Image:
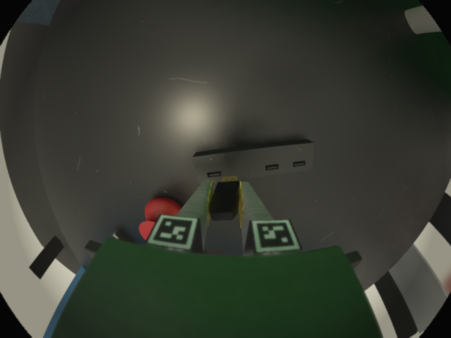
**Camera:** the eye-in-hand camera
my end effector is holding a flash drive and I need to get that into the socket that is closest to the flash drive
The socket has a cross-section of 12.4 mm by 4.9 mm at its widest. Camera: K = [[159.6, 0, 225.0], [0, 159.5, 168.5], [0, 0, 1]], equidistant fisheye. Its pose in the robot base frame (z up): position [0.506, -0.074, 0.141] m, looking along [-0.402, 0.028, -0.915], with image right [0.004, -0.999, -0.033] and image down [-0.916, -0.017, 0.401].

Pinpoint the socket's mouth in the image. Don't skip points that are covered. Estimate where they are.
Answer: [214, 174]

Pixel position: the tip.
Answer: [230, 178]

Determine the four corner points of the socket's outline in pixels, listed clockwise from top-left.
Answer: [206, 172], [220, 171], [221, 176], [207, 177]

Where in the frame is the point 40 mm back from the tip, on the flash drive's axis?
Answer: [223, 206]

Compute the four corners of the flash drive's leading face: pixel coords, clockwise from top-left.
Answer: [222, 176], [237, 175], [237, 180], [223, 181]

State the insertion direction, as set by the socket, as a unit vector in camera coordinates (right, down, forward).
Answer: [0.03, -0.40, 0.92]

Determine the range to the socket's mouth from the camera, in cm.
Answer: 14.1 cm

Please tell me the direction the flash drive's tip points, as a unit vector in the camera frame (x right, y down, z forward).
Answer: [0.12, -0.35, 0.93]

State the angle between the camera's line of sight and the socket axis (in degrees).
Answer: 26°

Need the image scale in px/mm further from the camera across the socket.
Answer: 1.0

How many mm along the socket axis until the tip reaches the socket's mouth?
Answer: 13 mm

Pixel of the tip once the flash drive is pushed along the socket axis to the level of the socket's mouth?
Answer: [230, 172]

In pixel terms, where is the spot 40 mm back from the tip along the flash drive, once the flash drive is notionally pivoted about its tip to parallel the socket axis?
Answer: [229, 210]

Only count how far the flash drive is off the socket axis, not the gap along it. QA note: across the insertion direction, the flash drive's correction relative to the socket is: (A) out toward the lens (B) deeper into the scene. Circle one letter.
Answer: B

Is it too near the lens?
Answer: Yes

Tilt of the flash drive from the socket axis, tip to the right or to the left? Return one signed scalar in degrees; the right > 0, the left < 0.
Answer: 5

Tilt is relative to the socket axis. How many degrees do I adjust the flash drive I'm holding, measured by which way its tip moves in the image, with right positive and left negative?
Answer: -5°

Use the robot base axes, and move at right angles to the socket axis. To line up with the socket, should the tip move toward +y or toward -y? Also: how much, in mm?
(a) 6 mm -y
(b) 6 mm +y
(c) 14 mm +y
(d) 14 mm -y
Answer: c

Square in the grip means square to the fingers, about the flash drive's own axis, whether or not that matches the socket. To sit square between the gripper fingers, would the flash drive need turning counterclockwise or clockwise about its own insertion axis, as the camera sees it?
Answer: Clockwise

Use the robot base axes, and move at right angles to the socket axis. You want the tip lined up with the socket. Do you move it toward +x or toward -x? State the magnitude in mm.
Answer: -x, 2 mm

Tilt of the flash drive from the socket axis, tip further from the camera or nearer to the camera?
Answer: Further

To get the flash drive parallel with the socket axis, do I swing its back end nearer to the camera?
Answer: No

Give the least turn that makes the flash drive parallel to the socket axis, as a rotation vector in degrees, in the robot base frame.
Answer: [5, -3, 0]

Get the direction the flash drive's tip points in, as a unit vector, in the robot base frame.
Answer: [-0.05, -0.09, -0.99]

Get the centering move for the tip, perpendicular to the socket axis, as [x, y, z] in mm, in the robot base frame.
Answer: [-2.4, 14.3, 0.0]
